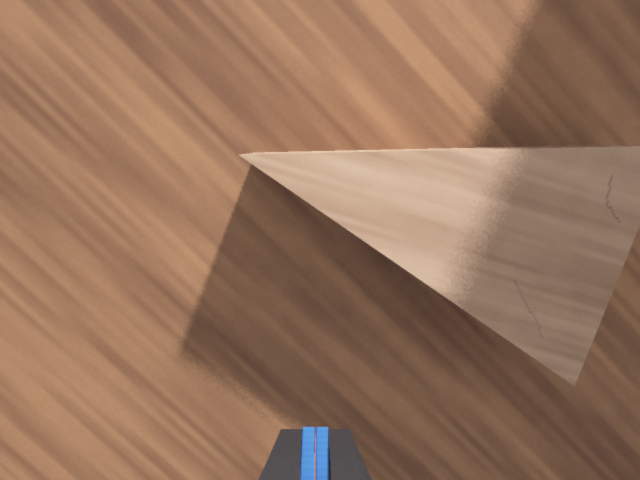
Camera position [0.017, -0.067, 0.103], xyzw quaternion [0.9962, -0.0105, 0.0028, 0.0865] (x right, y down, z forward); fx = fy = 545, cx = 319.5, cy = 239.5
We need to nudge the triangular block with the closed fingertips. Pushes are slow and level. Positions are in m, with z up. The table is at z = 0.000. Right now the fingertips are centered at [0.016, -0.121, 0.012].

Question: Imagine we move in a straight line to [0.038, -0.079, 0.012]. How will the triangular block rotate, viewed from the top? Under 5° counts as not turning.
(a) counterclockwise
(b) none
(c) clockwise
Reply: c

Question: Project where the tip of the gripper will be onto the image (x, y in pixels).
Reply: [441, 216]
